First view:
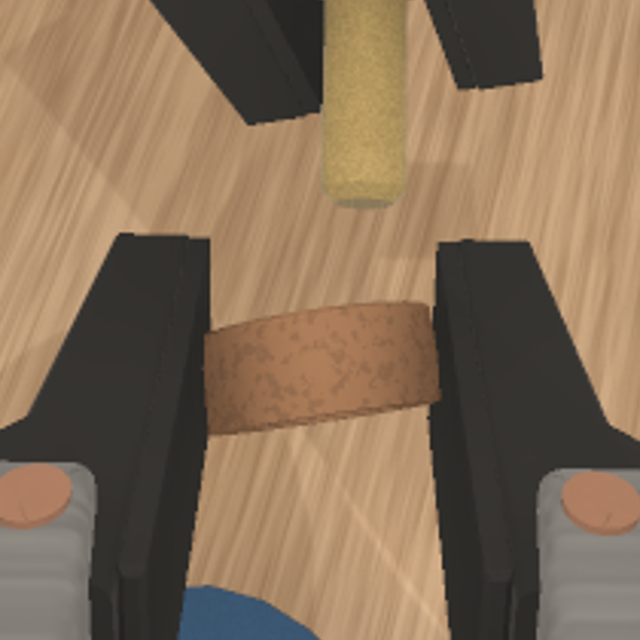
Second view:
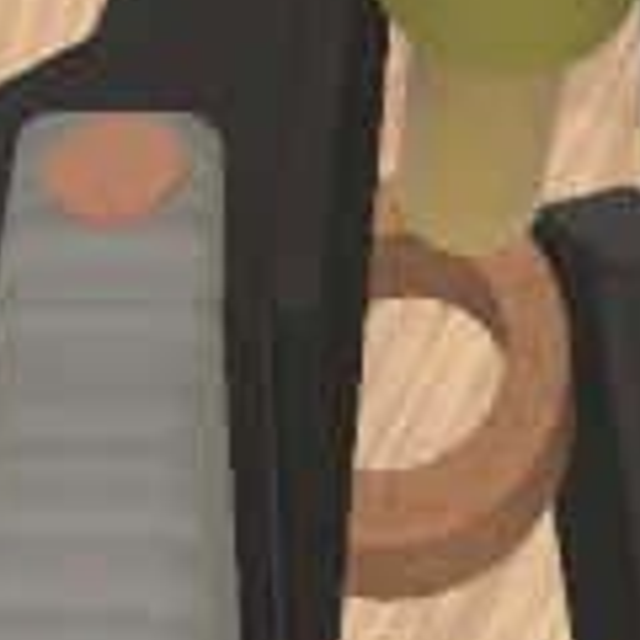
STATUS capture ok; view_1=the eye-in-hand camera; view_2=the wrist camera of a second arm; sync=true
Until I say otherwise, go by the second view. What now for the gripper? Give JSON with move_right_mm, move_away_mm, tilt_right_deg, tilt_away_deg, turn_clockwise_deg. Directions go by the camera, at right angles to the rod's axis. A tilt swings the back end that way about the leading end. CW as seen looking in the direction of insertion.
{"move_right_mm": 2.9, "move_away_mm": 3.3, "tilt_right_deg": -8, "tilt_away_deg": -3, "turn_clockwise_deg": 0}
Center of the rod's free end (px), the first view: (363, 203)
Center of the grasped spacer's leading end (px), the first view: (315, 321)
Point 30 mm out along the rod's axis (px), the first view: (358, 587)
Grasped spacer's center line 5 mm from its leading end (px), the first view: (323, 384)
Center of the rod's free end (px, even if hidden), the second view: (467, 195)
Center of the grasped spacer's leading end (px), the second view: (391, 346)
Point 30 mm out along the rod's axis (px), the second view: (426, 462)
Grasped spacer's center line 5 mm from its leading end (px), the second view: (399, 388)
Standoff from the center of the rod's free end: 10.2 mm
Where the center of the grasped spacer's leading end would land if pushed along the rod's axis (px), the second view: (403, 247)
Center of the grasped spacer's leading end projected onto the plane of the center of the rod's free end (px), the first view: (319, 198)
